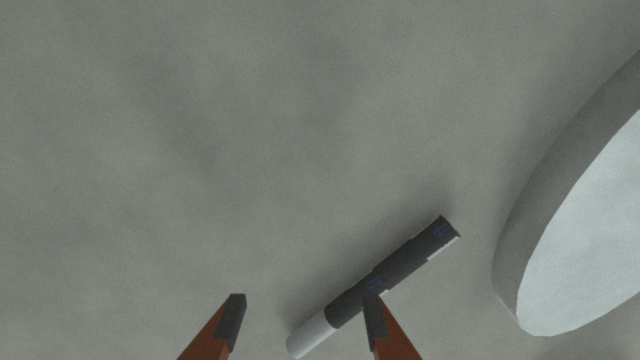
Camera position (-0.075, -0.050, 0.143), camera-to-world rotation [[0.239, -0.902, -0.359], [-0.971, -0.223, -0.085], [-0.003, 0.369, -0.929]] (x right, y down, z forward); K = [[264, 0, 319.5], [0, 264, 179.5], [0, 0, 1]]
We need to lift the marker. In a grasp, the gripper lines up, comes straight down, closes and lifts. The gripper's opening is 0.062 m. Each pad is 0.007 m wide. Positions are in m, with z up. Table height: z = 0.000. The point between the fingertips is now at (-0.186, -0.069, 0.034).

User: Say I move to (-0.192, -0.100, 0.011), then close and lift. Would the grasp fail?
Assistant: Yes.

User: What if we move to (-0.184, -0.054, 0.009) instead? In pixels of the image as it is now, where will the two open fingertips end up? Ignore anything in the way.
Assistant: (234, 260) and (334, 259)

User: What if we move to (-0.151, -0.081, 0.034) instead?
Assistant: (281, 252) and (407, 251)
